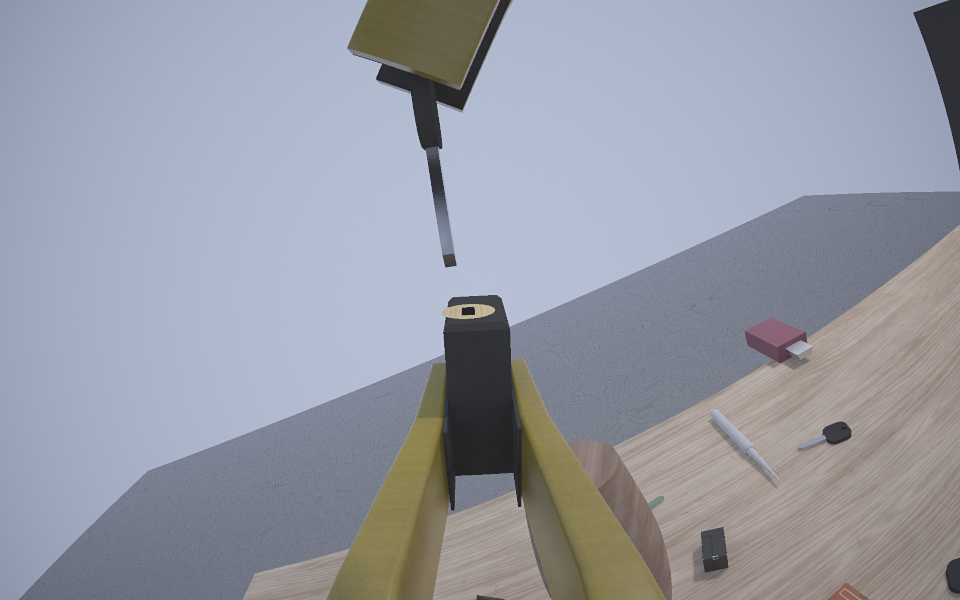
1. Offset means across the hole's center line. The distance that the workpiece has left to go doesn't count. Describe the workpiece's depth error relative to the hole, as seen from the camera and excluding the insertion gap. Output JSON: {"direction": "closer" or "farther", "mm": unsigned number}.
{"direction": "closer", "mm": 6.6}
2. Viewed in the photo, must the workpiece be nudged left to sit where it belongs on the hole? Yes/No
No
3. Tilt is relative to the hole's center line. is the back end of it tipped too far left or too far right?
left
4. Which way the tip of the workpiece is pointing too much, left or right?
It points too much to the right.
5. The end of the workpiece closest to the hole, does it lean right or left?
It leans right.
